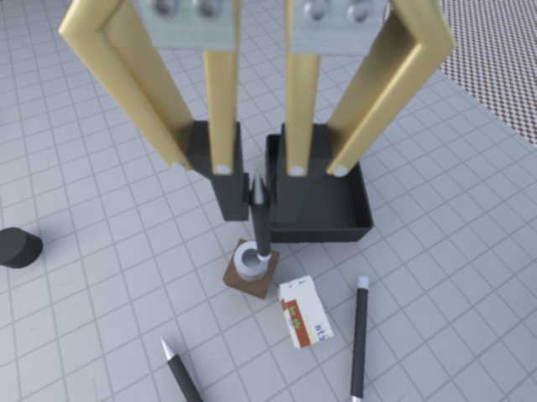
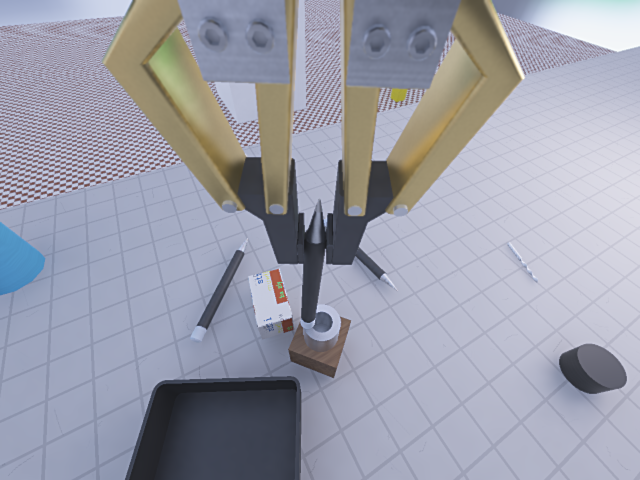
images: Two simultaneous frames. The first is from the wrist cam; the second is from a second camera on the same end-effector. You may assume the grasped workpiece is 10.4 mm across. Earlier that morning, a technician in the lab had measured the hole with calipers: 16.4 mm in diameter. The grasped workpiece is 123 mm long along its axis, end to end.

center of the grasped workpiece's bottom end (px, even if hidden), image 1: [264, 255]
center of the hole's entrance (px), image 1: [251, 257]
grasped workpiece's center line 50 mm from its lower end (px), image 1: [262, 233]
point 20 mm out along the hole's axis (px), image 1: [250, 250]
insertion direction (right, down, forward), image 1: [-0.04, 0.46, 0.89]
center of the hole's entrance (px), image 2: [321, 321]
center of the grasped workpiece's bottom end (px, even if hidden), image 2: [307, 322]
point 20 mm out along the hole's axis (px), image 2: [322, 310]
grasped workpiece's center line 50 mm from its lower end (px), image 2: [310, 290]
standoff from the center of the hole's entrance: 2.8 mm
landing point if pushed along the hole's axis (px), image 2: [307, 324]
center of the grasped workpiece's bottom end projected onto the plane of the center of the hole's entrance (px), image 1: [264, 256]

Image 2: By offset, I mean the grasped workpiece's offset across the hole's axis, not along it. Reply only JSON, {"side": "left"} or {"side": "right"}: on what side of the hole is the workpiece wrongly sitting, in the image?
{"side": "left"}

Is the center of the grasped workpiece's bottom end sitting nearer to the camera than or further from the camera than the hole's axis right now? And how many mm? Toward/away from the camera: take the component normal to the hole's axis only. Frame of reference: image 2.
nearer, 1.8 mm

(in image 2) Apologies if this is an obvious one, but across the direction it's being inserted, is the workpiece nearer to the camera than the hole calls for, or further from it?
nearer

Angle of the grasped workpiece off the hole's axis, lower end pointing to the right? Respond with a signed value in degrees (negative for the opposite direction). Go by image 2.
-3

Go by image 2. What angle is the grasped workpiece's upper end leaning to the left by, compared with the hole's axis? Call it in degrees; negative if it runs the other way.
-3
